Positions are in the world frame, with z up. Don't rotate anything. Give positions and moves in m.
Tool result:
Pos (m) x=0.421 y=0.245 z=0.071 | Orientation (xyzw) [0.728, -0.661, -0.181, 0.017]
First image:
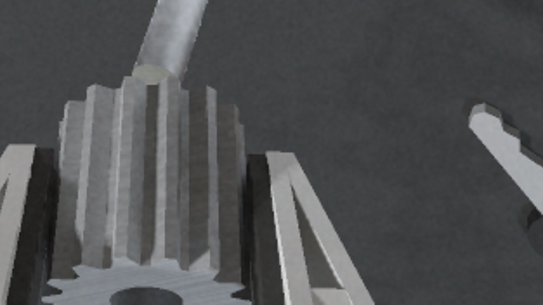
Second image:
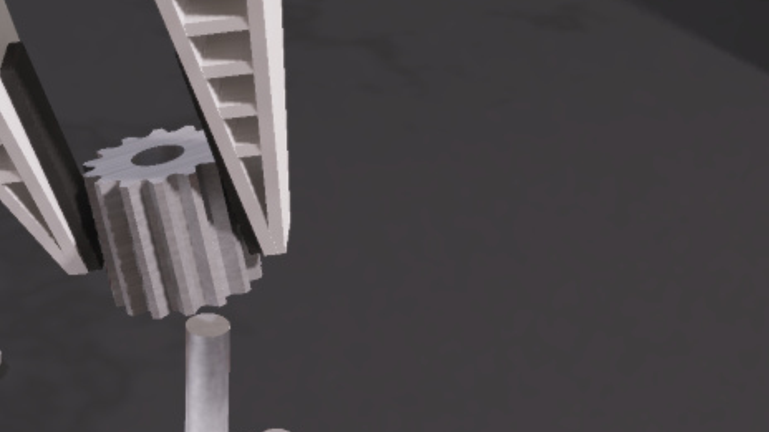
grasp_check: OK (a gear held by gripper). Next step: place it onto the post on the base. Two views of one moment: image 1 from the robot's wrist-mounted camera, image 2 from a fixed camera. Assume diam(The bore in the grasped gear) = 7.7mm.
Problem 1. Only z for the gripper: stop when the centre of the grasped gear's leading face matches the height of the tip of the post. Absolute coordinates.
x=0.421 y=0.245 z=0.061
